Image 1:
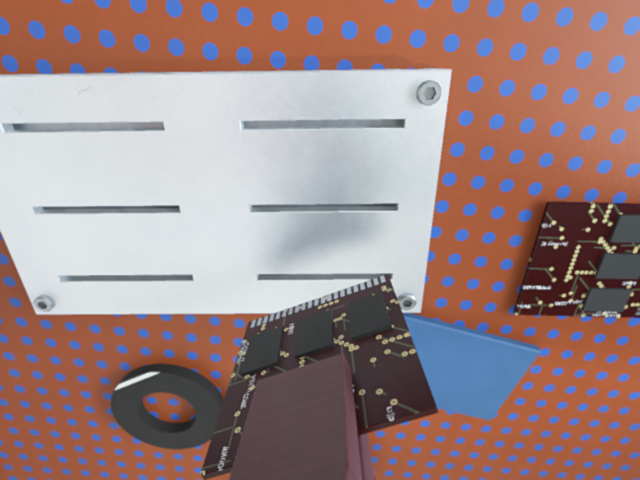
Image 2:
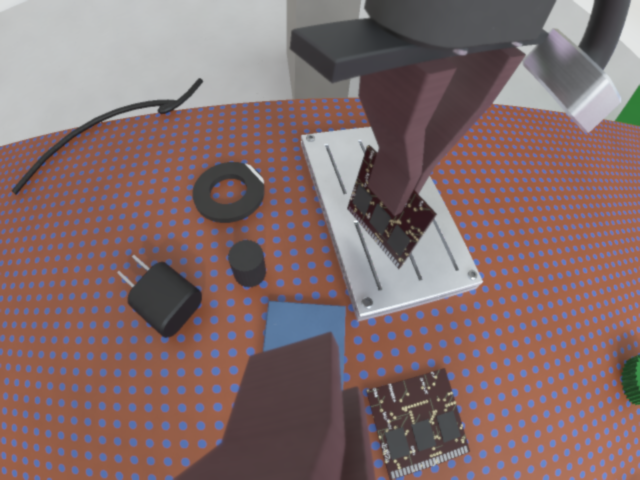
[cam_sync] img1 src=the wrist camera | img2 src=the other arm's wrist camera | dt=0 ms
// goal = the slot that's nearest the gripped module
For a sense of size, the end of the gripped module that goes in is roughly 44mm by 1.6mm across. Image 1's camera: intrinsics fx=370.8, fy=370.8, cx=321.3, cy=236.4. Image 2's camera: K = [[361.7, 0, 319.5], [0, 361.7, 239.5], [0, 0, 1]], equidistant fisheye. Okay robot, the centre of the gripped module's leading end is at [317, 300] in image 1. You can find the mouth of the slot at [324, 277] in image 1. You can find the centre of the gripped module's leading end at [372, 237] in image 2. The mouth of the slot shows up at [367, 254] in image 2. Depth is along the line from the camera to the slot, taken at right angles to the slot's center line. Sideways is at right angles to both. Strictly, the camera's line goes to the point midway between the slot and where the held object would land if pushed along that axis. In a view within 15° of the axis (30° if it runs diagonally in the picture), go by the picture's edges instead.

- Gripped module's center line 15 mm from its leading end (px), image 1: [316, 331]
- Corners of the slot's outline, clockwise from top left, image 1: [256, 274], [392, 273], [392, 279], [256, 280]
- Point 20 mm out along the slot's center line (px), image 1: [324, 315]
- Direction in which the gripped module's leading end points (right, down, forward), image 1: [0.00, -0.37, 0.93]
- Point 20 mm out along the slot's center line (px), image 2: [374, 235]
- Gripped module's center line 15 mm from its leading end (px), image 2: [380, 221]
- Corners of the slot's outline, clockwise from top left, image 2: [353, 222], [357, 221], [382, 289], [378, 290]
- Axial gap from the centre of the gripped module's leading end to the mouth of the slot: 14 mm
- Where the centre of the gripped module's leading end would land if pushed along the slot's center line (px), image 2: [368, 251]
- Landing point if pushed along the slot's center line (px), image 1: [318, 274]

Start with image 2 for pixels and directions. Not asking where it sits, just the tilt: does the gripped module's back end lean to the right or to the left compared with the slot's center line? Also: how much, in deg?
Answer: 4 degrees right

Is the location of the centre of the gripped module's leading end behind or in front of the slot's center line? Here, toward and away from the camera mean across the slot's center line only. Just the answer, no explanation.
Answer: Behind

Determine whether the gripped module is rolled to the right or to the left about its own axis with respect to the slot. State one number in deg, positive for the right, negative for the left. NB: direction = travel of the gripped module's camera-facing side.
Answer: 21

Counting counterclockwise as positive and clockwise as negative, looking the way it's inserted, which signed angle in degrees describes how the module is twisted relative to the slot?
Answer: 21°

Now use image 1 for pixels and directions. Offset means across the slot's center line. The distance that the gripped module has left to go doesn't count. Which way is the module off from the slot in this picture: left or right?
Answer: left

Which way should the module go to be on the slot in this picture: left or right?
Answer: right
